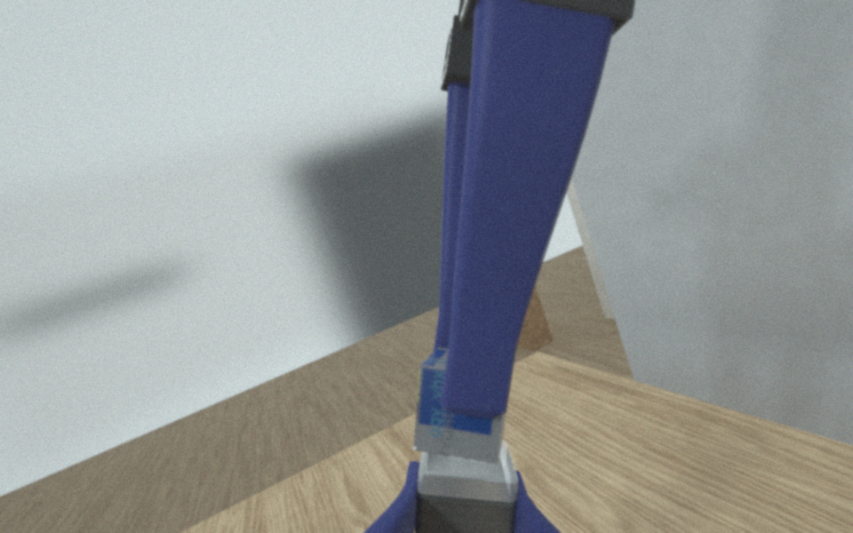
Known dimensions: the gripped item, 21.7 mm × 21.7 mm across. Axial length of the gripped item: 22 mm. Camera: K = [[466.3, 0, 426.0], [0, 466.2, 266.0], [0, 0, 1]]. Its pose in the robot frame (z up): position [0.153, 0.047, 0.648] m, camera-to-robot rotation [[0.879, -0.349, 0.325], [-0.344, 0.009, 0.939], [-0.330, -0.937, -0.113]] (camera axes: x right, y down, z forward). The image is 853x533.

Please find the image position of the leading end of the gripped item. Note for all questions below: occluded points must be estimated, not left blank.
[461, 440]
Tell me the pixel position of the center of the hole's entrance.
[466, 455]
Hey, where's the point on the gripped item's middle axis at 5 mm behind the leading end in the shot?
[462, 422]
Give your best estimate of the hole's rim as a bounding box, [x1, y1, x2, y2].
[426, 435, 510, 478]
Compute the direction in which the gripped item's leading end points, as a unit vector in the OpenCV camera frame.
[-0.07, 1.00, 0.06]
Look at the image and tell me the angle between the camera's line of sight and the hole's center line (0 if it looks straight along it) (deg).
65
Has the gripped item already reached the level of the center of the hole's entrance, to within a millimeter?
No
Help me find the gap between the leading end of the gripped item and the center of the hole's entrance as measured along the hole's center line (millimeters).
19
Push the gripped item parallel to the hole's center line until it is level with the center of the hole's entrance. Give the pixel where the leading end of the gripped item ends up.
[456, 505]
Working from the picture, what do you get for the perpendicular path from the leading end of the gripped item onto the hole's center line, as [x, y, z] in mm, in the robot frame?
[15.5, 27.7, -4.1]
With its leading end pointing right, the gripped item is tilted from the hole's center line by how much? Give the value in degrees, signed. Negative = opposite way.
0
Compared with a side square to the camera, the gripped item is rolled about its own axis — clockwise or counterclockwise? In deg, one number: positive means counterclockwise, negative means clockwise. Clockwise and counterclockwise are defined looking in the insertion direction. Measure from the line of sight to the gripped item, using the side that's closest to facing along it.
-8
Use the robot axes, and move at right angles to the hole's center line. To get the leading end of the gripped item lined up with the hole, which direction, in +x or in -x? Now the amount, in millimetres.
16 mm +x
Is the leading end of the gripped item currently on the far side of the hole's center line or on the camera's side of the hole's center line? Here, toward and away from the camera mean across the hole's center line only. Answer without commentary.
Camera's side
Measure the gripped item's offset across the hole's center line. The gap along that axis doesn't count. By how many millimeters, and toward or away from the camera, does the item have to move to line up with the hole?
32 mm away from the camera.
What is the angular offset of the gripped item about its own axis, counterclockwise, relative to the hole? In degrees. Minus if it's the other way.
-11
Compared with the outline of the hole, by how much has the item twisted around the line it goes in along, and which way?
Clockwise, 11°.
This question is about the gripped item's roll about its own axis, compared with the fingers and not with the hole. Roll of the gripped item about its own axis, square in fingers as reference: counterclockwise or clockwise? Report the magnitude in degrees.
17° clockwise
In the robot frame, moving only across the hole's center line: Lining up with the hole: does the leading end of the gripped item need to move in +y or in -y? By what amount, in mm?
28 mm +y
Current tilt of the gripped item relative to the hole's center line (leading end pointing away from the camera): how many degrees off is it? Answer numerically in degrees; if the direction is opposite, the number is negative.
0
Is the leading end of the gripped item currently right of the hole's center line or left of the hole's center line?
Left
